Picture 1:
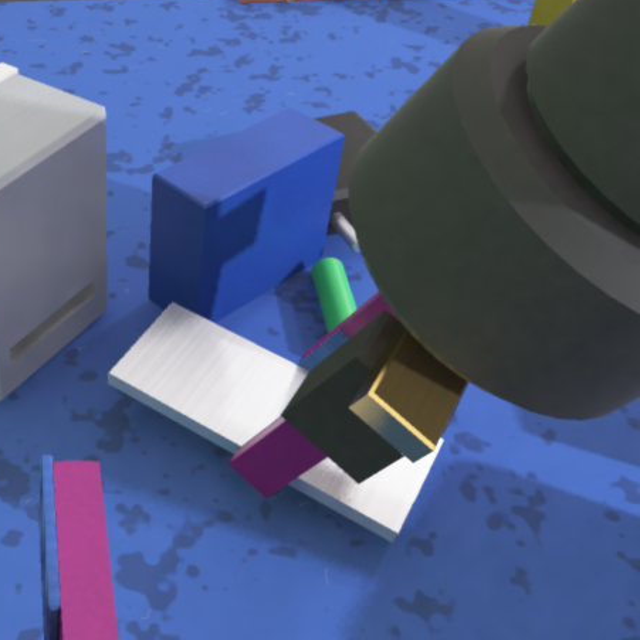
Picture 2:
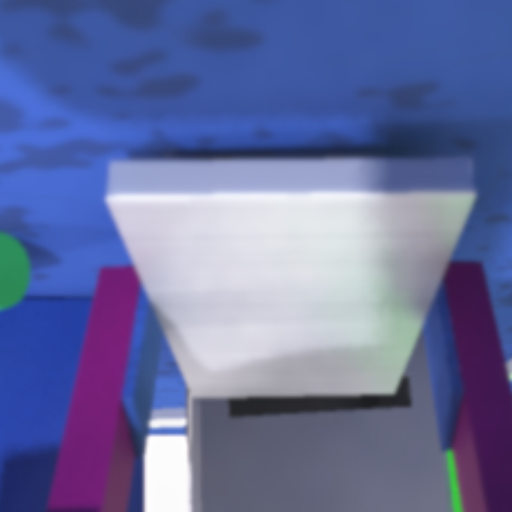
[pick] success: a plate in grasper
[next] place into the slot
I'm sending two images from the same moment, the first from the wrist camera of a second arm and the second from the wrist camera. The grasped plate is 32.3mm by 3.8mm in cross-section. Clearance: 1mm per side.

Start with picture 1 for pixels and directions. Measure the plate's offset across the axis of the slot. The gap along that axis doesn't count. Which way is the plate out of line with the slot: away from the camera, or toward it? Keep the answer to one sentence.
It is out of line away from the camera.
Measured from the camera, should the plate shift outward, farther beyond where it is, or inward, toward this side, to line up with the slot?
Inward
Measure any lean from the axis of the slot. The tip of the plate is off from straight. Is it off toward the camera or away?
toward
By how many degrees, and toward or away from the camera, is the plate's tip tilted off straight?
10 degrees, toward the camera.
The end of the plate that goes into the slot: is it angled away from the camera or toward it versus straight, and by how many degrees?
Toward the camera, 10°
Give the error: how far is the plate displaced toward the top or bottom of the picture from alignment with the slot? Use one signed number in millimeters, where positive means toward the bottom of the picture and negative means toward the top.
-6.0 mm
